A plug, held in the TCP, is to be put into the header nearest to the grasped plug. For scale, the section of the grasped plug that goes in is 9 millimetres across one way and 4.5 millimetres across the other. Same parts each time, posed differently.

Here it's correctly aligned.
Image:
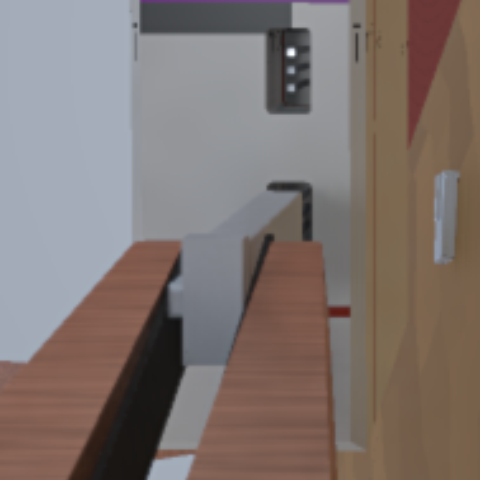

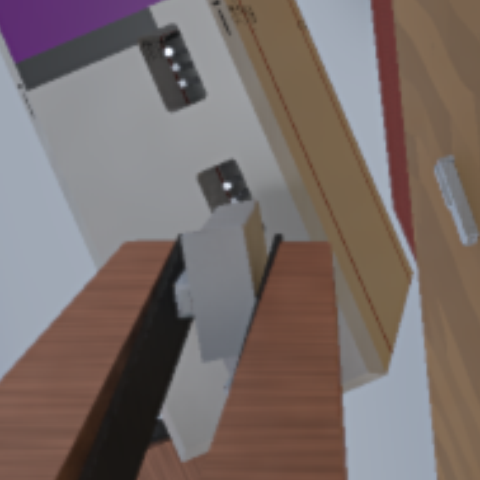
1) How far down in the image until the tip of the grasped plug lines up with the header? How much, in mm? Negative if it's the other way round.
-2.6
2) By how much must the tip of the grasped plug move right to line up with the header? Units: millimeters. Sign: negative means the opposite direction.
-3.6
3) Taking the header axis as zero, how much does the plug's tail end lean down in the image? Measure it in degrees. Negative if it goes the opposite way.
-3.2

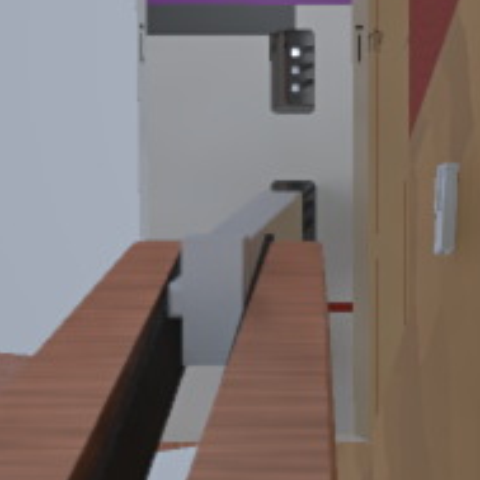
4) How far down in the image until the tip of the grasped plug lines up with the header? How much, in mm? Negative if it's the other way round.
0.2
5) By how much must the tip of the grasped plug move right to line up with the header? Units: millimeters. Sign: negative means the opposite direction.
0.0
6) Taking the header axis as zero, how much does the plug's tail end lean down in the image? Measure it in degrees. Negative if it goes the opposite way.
-0.6
